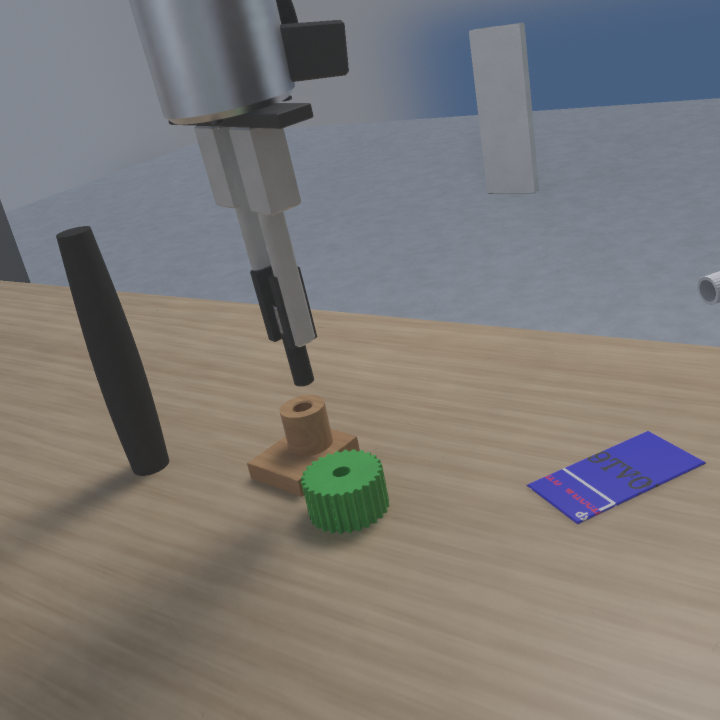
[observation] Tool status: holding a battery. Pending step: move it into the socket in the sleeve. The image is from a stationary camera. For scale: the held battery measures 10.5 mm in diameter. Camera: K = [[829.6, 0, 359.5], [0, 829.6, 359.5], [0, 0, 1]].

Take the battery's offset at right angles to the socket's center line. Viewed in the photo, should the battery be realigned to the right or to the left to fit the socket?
Left

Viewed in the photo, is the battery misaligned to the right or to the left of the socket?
Right

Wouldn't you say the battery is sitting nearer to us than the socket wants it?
Yes

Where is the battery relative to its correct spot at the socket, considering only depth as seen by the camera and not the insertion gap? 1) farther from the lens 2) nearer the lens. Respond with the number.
2
